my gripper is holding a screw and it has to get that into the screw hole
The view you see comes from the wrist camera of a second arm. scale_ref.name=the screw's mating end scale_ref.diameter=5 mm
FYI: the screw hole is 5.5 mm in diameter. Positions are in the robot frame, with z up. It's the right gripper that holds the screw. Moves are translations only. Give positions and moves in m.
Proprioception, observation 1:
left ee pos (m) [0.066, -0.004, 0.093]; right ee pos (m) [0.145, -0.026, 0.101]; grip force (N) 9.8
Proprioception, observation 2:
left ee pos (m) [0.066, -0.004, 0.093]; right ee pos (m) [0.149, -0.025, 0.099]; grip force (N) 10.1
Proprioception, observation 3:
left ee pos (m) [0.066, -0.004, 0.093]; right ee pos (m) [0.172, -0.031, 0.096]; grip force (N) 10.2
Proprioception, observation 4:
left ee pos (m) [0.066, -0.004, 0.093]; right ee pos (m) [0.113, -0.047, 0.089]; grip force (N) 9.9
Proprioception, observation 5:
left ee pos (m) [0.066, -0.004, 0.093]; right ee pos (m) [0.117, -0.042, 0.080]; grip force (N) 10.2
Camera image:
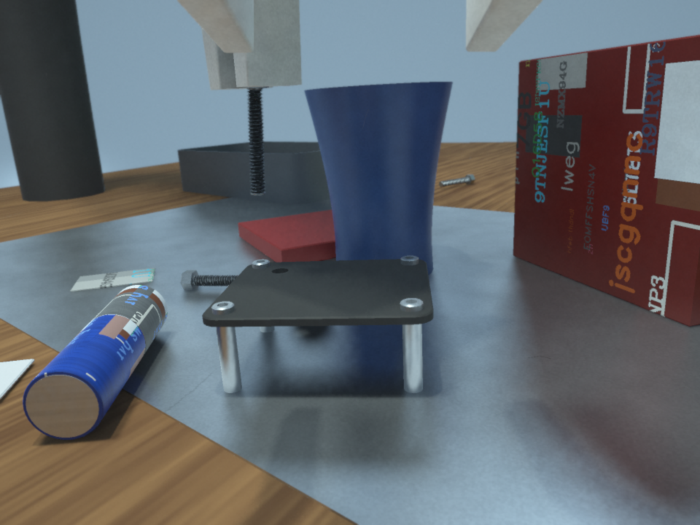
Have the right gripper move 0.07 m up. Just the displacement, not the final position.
[0.000, 0.000, 0.070]
